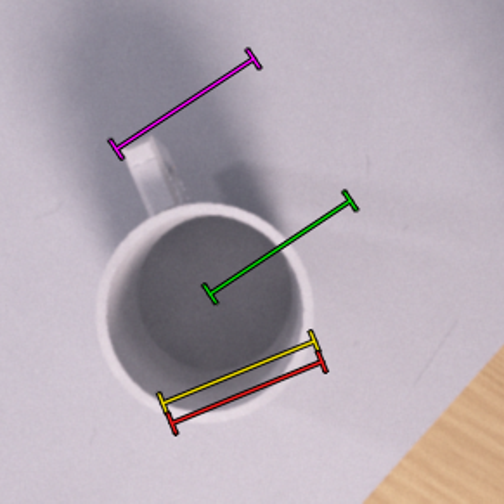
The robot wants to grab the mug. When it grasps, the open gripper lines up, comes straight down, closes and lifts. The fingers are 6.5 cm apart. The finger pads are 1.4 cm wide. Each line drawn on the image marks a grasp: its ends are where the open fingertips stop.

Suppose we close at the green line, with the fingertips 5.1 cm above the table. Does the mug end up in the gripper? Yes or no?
Yes
